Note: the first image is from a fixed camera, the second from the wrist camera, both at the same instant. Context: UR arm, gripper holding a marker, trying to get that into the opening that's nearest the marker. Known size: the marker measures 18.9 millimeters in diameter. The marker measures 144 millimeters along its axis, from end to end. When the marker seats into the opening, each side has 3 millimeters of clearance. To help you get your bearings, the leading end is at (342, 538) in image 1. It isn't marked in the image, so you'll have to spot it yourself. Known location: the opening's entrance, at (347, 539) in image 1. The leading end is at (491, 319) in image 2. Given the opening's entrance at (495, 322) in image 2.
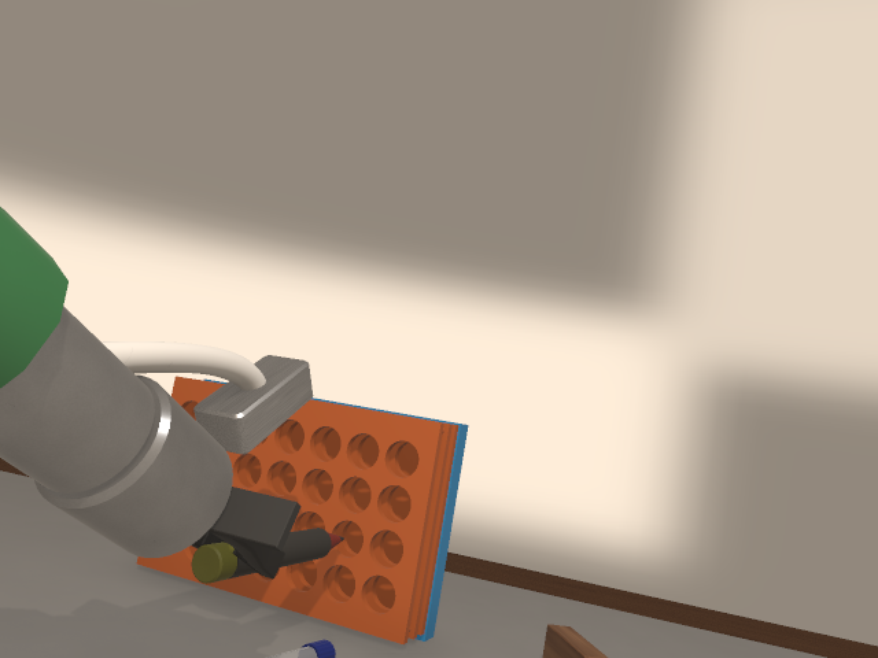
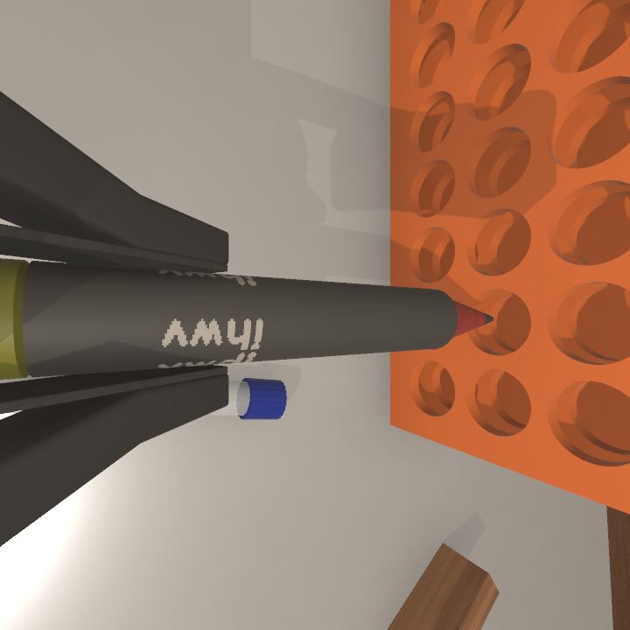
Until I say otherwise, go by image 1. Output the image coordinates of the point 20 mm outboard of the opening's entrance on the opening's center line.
(332, 541)
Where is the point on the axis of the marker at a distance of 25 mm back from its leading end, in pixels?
(324, 542)
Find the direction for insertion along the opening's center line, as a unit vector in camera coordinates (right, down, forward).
[0.36, 0.16, 0.92]
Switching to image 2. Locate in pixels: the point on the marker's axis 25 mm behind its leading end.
(447, 319)
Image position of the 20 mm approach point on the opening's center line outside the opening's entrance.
(462, 322)
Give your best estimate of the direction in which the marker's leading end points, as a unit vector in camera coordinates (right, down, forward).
[0.85, 0.00, 0.53]
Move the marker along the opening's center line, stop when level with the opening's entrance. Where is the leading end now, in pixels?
(496, 319)
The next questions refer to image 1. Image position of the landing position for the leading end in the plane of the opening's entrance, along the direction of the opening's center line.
(345, 538)
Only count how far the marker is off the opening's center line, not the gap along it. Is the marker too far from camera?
Yes
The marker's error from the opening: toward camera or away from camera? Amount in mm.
Away from camera, 1 mm.
